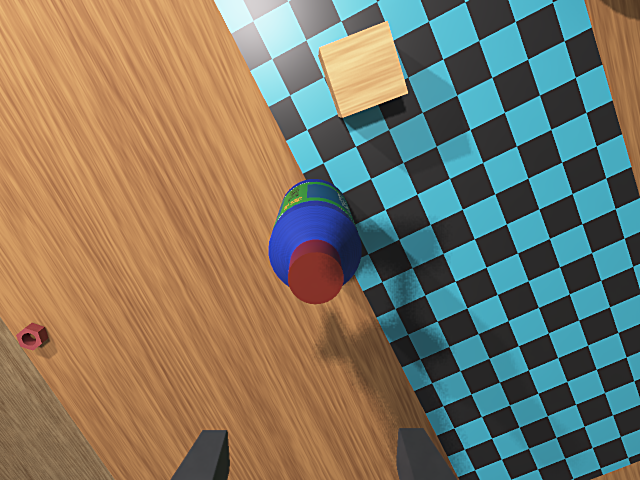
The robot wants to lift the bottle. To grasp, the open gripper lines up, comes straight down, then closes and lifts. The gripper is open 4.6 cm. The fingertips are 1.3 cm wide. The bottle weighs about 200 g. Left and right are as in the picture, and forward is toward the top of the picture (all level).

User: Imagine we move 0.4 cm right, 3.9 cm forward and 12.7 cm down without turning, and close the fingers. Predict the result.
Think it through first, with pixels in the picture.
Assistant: Open fingertips: [277, 207] and [364, 207]
Their height above the table: 12.3 cm
Way in: clear.
Between the pads: nothing. They close 1.1 cm to the side of it.
Answer: The fingers miss it, and close on air.

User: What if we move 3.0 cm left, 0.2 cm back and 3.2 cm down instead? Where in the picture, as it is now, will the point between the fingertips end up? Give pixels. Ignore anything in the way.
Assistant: [225, 383]

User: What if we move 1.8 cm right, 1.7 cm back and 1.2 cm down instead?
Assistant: [372, 459]

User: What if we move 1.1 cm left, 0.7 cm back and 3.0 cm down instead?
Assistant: [280, 398]
